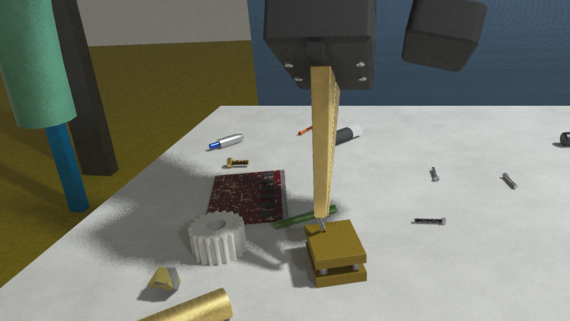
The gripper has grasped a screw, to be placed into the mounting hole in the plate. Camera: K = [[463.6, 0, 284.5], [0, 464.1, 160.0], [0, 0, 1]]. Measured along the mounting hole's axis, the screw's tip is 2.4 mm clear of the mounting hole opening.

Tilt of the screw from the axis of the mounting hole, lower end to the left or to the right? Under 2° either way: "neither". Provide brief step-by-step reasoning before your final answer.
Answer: Lower end at (323, 228)
10 mm back along its center line: (320, 221)
If it were straight, that would be at (322, 214)
The difference has a component of 1.8 px to the left
At about 1.6 px/mm, that's 1.8 / 1.6 = 1.1 mm
Its upper end leans asin(1.1 / 10) = 6° that way, so its lower end points to the right
Answer: right
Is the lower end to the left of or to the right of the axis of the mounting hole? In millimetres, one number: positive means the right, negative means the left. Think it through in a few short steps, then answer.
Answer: Lower end at (323, 228), mounting hole at (323, 231)
Gap along the axis ≈ 2.4 mm
Pushed straight in, it lands at (323, 231)
Its miss has a component of 0.1 px to the left
Scale that way ≈ 1.57 px/mm
Offset = 0.1 / 1.57 = 0.1 mm
Answer: -0.1
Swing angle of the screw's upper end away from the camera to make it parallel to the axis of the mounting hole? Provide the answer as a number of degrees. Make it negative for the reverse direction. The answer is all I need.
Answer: 33
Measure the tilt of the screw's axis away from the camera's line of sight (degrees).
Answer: 26°
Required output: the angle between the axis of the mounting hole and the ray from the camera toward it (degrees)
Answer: 57°
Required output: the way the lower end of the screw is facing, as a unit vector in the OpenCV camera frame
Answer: [0.20, 0.54, 0.82]
